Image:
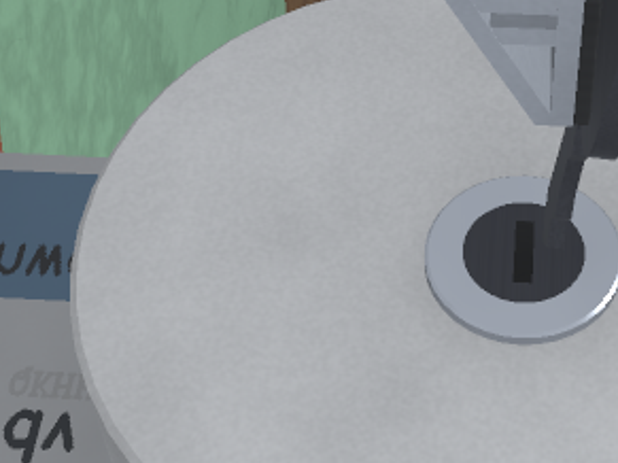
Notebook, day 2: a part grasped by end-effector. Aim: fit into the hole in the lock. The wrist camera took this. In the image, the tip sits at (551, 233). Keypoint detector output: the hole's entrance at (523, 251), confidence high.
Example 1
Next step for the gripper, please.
Swing the part's rear end 7.4 degrees left, pivoting on its tip. Shift the part 3 mm left and 1 mm toward the camera. Then slide it straight in.

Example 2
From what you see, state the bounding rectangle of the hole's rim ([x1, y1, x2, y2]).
[512, 220, 534, 283]

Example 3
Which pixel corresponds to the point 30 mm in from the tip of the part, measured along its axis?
(601, 62)

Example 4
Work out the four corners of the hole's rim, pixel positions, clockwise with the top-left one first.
(515, 220), (534, 221), (532, 283), (512, 282)

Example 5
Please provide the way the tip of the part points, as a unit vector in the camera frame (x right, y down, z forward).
[-0.16, 0.65, 0.75]

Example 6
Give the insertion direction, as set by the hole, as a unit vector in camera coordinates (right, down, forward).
[-0.03, 0.65, 0.76]

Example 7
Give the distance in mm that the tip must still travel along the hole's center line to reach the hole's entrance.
3 mm

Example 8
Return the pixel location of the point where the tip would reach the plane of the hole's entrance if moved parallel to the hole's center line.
(549, 249)

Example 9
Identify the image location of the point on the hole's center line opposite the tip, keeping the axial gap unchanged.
(524, 235)

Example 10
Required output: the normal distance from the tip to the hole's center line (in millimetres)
3 mm
